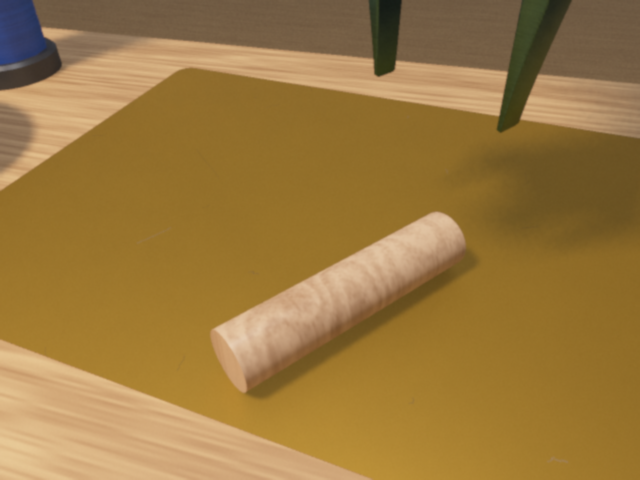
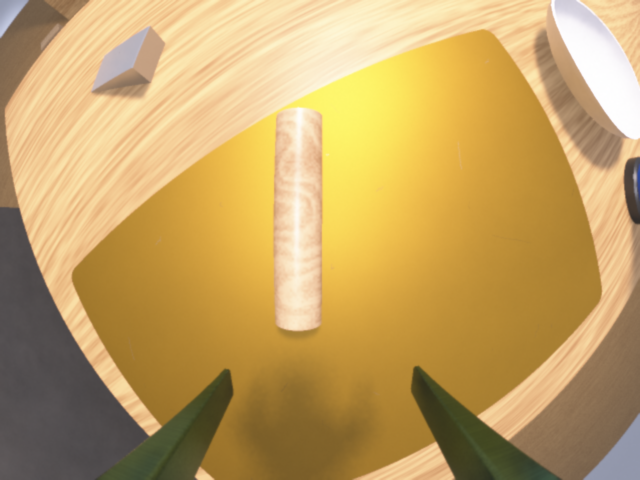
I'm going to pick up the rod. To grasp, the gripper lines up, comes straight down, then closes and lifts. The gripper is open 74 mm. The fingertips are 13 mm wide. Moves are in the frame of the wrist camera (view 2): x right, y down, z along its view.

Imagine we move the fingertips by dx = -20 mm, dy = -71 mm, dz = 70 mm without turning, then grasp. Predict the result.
It's held firmly, and lifts cleanly.
